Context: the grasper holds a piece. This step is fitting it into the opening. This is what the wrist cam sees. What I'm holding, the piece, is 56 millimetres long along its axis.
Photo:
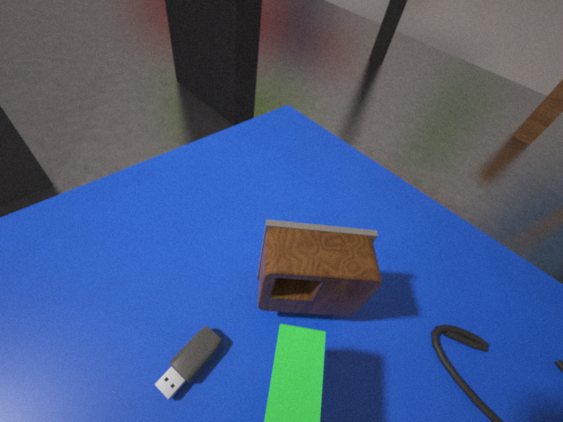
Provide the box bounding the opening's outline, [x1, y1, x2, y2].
[271, 278, 320, 299]
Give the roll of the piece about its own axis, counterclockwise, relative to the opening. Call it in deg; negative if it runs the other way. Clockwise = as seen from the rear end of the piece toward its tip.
6
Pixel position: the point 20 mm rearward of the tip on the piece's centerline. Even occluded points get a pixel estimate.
(295, 377)
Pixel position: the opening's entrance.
(294, 290)
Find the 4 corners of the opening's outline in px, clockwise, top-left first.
(276, 278), (320, 282), (310, 299), (271, 297)
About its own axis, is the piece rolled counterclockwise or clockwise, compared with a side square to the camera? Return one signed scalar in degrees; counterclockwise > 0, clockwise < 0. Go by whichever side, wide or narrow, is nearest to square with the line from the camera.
-3
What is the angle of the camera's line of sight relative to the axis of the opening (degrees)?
66
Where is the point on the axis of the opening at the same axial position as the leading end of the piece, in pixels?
(295, 334)
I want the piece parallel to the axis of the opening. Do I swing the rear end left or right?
right
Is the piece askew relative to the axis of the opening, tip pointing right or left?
right
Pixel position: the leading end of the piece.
(301, 332)
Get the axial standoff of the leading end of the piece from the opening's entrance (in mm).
24.9
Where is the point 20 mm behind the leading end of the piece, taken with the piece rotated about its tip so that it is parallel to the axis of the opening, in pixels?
(302, 377)
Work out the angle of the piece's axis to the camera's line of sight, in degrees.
76
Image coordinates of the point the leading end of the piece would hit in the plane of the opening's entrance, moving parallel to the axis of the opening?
(299, 287)
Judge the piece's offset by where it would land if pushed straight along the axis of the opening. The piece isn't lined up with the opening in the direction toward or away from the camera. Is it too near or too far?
Too near
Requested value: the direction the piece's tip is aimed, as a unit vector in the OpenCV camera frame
[0.15, -0.78, 0.61]
